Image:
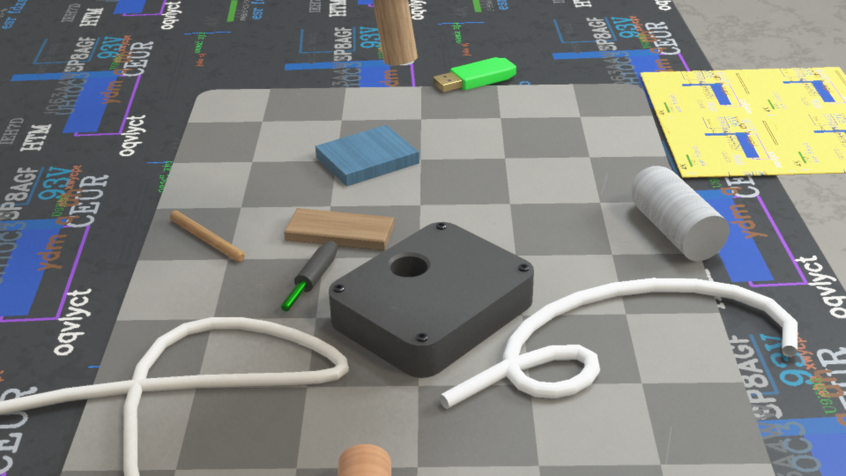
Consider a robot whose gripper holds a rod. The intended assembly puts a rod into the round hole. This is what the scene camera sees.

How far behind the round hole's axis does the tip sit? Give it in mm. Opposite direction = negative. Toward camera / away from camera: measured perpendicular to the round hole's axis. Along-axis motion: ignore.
5.6

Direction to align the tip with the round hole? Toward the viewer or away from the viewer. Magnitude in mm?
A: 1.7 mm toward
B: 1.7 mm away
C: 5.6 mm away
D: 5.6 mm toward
D

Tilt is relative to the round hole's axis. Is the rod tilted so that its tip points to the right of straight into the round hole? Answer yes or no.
yes

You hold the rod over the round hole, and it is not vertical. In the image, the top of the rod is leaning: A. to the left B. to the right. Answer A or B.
A

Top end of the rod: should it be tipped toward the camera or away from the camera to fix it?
toward

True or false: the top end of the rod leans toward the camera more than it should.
False

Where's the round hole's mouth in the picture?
(408, 264)

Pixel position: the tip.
(400, 59)

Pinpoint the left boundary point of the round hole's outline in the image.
(390, 265)

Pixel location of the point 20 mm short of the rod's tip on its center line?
(391, 7)

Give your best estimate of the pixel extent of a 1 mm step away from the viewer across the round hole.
1.4

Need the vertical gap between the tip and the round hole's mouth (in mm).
89.8 mm

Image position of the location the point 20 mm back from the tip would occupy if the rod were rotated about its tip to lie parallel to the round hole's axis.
(399, 8)

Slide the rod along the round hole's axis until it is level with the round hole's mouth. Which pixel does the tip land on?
(407, 256)
